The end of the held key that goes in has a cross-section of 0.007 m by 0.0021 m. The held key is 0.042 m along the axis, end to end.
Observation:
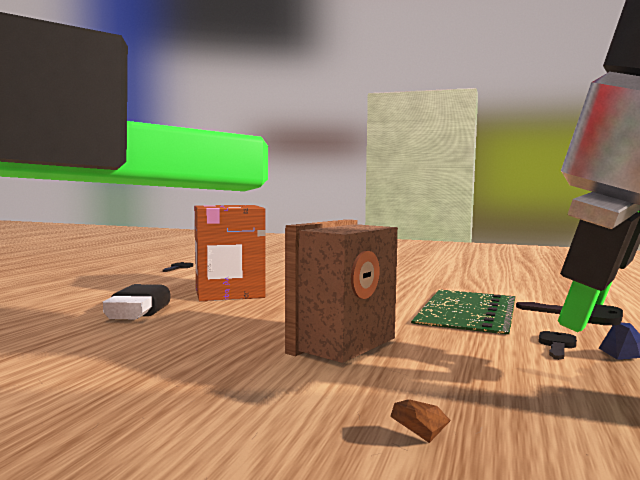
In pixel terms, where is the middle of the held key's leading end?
(516, 304)

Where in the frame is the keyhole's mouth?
(366, 275)

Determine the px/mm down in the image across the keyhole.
2.1

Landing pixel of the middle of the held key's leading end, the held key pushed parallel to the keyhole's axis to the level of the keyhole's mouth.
(397, 286)

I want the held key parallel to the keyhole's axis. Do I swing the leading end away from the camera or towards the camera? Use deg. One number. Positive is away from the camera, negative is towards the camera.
3

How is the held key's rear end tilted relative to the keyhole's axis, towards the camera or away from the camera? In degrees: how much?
Away, 3 degrees

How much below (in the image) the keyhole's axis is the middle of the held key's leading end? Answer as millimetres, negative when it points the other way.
3.5

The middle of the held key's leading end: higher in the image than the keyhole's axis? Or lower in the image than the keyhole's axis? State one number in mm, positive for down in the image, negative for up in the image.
3.5

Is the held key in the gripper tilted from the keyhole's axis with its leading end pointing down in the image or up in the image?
Down

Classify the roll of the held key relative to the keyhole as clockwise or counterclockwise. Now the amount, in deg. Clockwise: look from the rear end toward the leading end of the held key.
Hard to tell from this view: somewhere between 10 degrees clockwise and 21 degrees counterclockwise. I'd look again from closer, or from another side.

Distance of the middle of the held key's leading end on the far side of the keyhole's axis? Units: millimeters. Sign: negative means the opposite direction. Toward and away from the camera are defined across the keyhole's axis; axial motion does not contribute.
32.0

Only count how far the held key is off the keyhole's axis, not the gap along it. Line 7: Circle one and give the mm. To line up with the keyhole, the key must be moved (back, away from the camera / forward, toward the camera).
Forward, toward the camera, 32.0 mm
